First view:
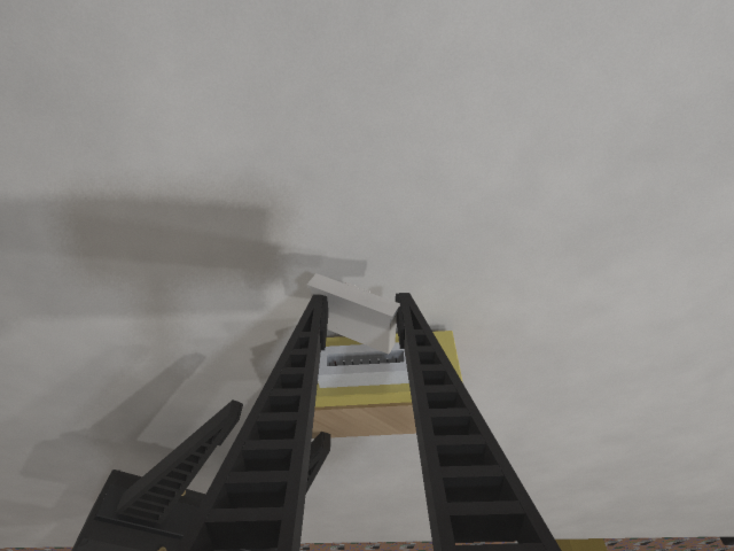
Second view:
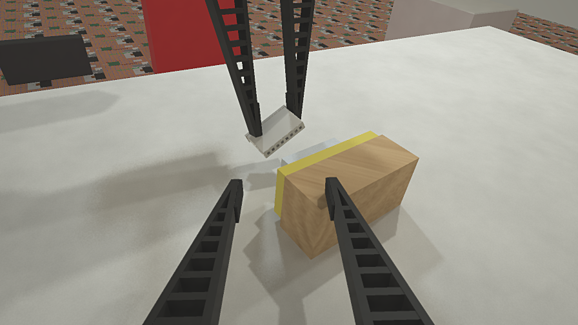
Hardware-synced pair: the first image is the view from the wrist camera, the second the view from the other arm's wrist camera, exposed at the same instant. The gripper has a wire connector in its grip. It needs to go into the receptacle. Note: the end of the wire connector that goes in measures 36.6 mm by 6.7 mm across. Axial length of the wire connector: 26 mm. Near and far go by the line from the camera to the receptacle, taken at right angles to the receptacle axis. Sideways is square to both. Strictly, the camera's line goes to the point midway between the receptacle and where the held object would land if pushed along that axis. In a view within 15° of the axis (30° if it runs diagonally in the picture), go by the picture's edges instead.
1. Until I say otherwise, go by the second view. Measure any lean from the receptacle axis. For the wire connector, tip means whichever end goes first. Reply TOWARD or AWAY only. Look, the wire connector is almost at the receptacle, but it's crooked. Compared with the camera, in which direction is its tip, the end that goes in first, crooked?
TOWARD
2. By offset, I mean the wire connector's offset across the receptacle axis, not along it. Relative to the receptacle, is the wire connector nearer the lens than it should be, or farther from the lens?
Nearer
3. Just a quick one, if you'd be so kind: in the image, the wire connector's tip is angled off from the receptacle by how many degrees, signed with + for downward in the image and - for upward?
+2°
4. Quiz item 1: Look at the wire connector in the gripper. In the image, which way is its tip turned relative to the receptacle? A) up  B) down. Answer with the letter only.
B
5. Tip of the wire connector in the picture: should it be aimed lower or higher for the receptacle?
higher
